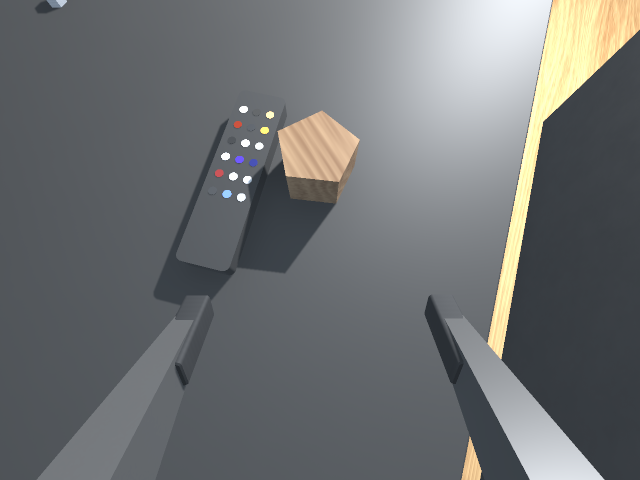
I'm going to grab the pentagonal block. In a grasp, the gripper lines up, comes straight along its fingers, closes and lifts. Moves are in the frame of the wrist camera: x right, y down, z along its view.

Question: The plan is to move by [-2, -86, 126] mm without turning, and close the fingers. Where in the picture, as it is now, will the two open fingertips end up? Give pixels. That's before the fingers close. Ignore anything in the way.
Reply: [265, 162] and [369, 161]

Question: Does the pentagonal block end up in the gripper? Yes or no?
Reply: Yes
